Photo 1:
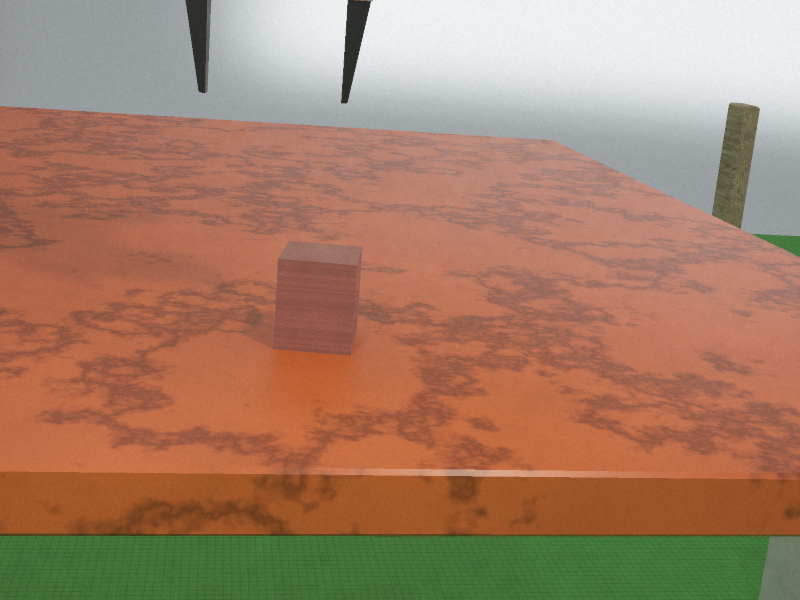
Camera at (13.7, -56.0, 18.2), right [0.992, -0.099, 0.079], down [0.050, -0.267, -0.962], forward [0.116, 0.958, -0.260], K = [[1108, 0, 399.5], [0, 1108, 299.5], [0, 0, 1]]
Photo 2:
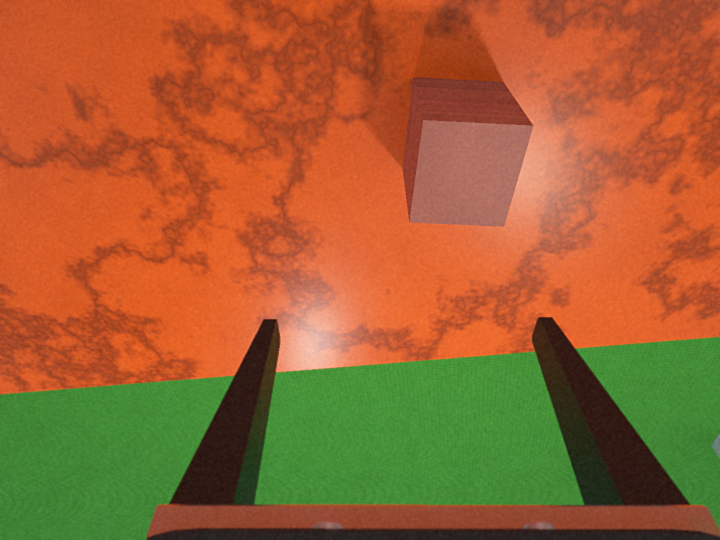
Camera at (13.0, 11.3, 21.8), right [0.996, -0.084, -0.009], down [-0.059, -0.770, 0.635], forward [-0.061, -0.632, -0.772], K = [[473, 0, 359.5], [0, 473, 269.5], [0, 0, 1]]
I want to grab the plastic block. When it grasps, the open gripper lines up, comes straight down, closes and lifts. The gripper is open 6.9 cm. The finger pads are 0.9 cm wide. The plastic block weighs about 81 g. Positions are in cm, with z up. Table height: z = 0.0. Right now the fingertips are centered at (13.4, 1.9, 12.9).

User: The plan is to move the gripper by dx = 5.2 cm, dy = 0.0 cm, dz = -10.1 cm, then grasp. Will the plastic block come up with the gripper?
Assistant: No
